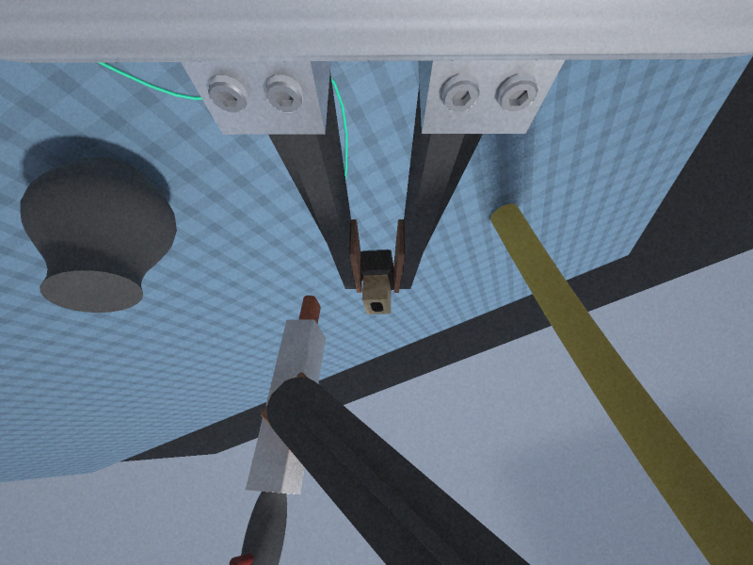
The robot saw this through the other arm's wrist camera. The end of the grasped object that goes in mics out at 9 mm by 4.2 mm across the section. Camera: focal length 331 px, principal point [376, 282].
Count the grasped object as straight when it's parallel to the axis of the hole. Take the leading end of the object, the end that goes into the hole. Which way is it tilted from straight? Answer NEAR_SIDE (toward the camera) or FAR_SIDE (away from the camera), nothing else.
FAR_SIDE
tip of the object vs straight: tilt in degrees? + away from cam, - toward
+5.1°
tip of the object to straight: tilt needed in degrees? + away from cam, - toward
-5.1°
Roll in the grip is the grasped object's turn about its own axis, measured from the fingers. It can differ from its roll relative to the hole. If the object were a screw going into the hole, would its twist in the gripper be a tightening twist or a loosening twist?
It would be a loosening twist of 15.8 degrees.
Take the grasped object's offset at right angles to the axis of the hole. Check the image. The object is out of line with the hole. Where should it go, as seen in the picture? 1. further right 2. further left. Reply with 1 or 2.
1
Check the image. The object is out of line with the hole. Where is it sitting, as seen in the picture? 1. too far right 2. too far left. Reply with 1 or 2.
2
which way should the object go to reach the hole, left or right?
right
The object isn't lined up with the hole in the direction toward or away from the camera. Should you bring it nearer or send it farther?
Farther
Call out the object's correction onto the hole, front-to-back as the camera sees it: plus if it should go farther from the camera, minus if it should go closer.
+23 mm
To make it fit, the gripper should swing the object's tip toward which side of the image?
Left
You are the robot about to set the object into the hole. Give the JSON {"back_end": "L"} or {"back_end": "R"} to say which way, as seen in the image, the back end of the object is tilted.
{"back_end": "L"}
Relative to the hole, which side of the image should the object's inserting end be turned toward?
Left
